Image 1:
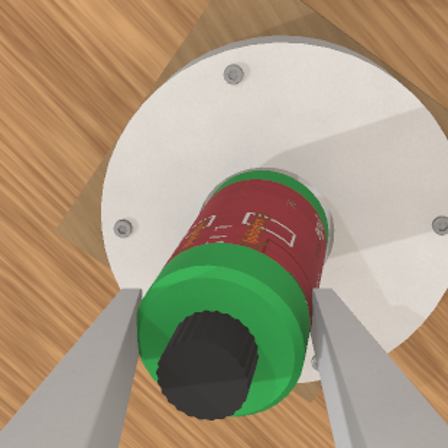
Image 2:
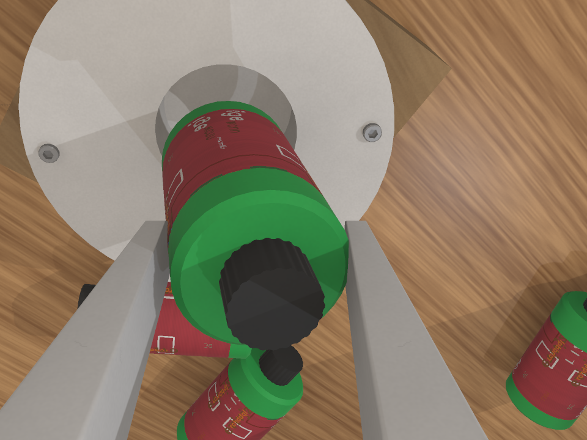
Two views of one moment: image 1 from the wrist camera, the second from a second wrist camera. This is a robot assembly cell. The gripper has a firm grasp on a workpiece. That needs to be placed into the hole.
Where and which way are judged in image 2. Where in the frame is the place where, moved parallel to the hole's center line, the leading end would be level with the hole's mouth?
(226,149)
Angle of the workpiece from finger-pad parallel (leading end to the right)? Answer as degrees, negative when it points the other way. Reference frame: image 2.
-13
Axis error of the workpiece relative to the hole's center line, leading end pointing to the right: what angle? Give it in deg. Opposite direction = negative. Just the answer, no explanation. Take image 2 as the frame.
-8
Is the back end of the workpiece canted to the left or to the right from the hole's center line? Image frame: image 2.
Right
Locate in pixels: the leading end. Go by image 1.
(266,227)
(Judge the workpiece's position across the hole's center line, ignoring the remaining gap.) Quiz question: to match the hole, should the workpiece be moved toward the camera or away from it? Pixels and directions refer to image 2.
Toward it
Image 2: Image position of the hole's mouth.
(226,134)
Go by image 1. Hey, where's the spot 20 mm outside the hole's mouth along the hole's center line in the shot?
(263,256)
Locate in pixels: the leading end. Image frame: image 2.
(225,160)
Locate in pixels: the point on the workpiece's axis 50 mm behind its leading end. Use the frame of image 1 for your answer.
(233,306)
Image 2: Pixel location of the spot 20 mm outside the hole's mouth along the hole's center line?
(225,160)
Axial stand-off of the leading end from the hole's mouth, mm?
8.8 mm
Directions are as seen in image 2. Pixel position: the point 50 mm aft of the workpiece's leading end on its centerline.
(251,235)
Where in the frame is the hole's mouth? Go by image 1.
(264,233)
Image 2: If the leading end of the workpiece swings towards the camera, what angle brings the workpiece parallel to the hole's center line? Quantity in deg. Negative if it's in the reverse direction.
4
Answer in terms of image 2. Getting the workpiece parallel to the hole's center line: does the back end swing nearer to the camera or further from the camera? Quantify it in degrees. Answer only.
Further, 4 degrees
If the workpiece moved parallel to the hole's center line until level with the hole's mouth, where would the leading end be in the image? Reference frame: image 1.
(266,217)
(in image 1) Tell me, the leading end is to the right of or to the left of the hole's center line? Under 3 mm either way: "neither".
neither
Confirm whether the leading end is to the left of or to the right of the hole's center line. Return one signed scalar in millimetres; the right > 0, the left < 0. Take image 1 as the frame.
0.3
